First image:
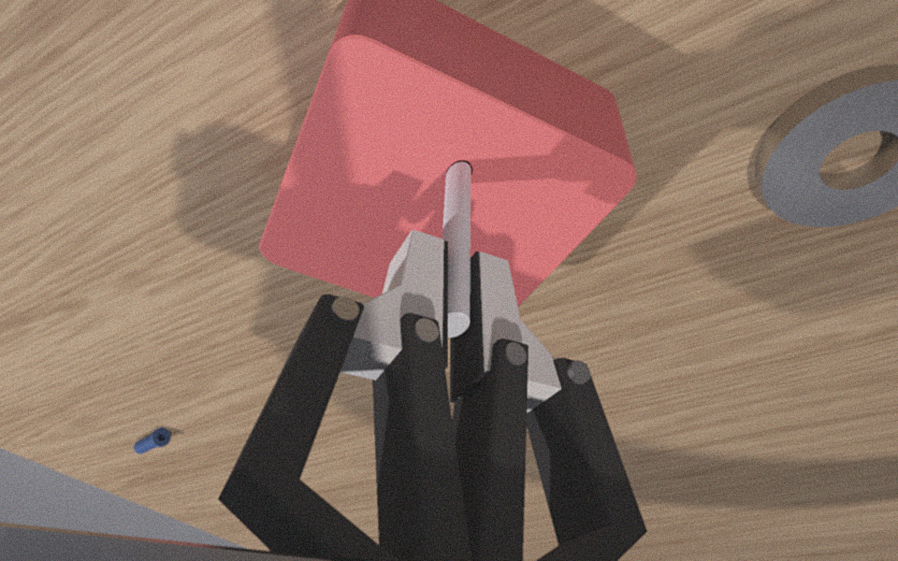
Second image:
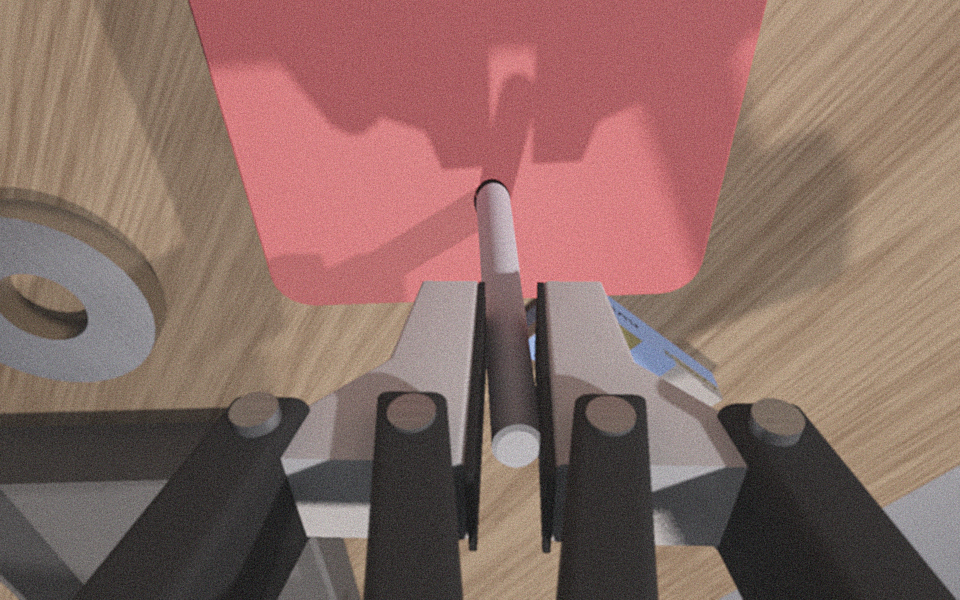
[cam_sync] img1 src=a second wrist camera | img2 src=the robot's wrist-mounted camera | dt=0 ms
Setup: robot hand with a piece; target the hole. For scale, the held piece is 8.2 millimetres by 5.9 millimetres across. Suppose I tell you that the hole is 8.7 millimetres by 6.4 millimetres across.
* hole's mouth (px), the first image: [459, 172]
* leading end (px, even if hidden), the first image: [458, 173]
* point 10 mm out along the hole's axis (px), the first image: [458, 198]
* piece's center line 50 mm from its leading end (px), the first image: [453, 322]
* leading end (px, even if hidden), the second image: [493, 201]
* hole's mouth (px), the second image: [491, 200]
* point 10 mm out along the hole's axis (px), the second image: [494, 232]
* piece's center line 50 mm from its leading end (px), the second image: [516, 441]
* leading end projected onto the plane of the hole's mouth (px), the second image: [493, 200]
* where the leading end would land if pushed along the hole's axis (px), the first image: [458, 172]
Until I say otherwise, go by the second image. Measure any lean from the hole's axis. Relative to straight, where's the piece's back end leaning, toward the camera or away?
It's leaning away from the camera.
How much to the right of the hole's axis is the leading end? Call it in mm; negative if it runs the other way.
+0.2
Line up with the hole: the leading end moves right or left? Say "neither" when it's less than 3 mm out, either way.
neither
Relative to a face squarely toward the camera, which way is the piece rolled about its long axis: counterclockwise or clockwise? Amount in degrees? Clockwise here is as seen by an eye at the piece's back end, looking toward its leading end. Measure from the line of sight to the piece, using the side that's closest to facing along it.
clockwise, 4°
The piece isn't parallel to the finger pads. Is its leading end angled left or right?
left
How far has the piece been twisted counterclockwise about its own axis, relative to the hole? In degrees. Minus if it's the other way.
0
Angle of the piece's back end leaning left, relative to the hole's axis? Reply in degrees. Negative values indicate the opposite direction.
-1
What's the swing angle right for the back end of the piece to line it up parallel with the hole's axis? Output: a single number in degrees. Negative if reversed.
-1
